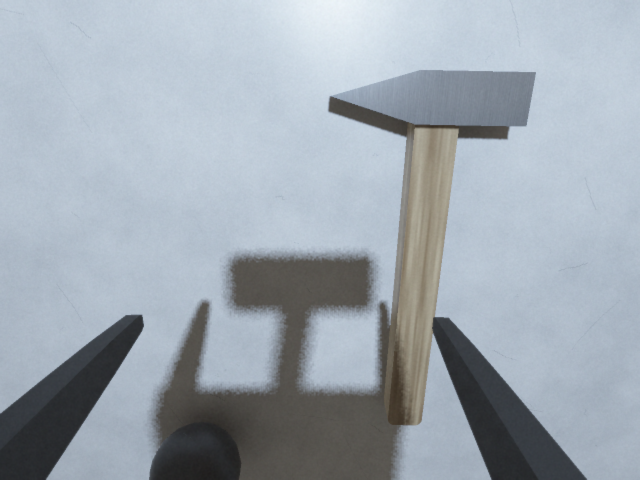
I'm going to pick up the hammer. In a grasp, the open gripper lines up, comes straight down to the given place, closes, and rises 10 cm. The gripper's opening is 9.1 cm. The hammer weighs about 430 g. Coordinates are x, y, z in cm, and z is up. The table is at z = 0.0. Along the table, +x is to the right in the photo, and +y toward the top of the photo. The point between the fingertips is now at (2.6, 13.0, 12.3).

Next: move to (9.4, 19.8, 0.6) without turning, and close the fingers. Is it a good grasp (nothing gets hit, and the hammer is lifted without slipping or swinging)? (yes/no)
no
